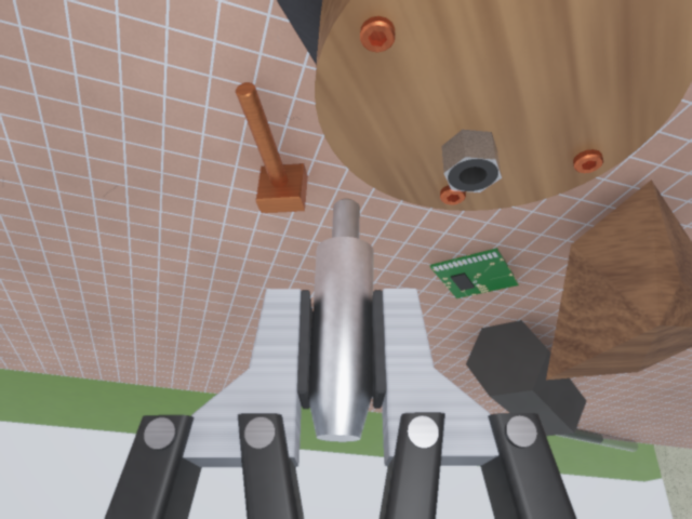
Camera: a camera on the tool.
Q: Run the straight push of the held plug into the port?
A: Not yet. Swing the held plug's tail end 4 deg towards the camera, pivoting on its leading end. Shift the held plug 27.0 mm right and 7.2 mm away from the camera. Then push it straight in.
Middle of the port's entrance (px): [472, 175]
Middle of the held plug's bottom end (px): [346, 203]
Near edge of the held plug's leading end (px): [345, 198]
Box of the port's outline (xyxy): [459, 166, 486, 184]
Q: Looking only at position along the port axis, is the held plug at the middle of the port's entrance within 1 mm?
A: No
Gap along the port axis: 11.4 mm
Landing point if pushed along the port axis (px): [348, 161]
